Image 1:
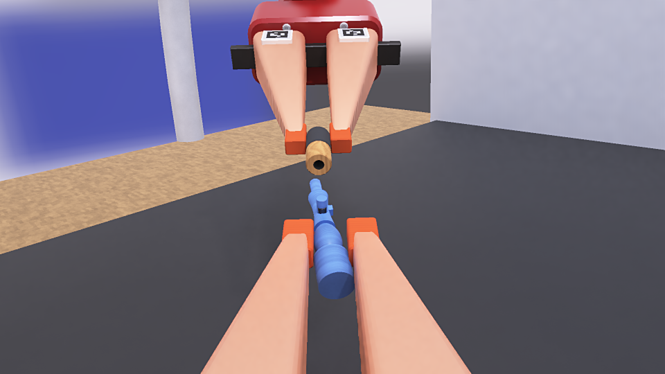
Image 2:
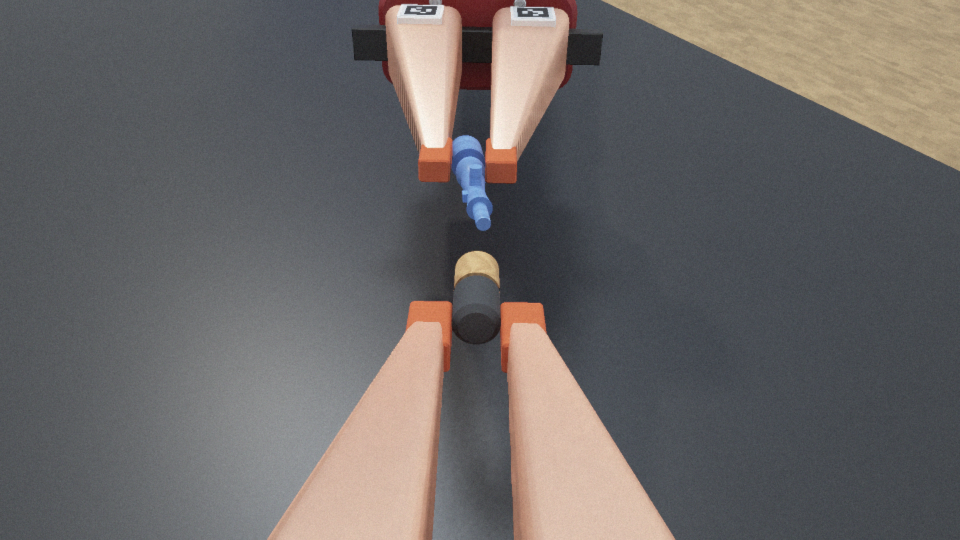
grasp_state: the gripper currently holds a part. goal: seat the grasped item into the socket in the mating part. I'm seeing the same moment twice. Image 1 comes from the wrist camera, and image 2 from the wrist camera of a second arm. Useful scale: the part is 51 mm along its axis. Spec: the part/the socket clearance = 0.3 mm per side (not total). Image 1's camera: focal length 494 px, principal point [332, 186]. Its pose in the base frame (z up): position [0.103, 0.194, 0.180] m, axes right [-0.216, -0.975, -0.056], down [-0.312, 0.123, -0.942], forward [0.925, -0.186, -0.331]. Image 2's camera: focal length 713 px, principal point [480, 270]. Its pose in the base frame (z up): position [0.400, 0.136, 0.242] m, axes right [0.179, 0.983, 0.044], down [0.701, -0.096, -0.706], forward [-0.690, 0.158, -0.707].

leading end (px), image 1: [315, 182]
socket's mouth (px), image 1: [318, 164]
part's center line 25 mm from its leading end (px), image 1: [324, 226]
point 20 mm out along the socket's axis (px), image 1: [319, 194]
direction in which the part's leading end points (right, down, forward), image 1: [-0.15, -0.55, 0.82]
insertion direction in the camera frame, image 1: [-0.04, -0.56, 0.82]
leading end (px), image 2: [483, 224]
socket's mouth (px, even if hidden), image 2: [477, 269]
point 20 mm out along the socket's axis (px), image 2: [477, 230]
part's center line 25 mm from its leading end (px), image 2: [473, 184]
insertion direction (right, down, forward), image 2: [0.00, 0.50, -0.87]
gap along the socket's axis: 17.4 mm
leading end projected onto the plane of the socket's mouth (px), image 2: [483, 257]
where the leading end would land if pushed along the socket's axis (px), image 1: [314, 157]
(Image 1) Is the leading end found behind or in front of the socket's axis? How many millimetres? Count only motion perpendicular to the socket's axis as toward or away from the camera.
3.2 mm in front
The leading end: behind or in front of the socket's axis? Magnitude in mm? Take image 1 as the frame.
3.2 mm in front
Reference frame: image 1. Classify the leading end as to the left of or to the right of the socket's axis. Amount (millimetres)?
1.5 mm left
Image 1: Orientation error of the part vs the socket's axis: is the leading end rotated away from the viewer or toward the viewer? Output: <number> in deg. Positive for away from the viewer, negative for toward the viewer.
0.4
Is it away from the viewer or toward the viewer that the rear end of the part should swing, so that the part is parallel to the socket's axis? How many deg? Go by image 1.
0.4° away
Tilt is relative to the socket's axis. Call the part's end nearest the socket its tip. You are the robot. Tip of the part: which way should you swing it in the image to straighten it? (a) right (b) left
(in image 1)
a
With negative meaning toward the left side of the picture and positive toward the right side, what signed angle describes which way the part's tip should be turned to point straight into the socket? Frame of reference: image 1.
+6.4°
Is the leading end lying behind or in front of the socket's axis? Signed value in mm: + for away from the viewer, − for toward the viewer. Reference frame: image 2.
-3.2
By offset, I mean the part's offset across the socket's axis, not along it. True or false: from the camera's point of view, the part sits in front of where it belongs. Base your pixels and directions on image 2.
True
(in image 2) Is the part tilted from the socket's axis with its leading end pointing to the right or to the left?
right
